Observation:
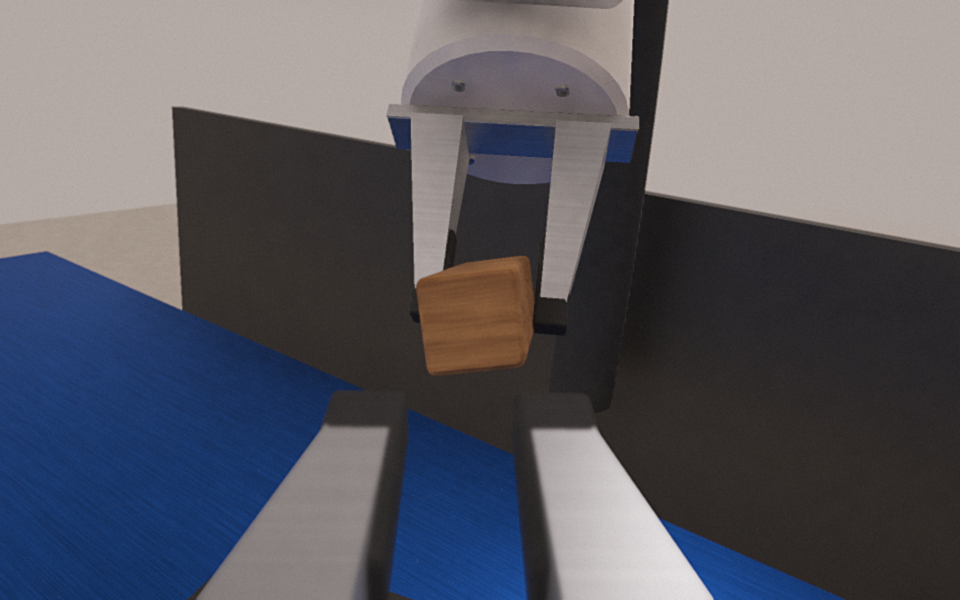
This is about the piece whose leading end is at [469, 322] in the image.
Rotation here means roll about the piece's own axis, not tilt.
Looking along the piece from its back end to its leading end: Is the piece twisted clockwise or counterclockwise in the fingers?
Clockwise

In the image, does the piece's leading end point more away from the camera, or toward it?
Toward

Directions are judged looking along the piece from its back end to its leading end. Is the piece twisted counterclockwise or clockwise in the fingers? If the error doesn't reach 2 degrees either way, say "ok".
Clockwise
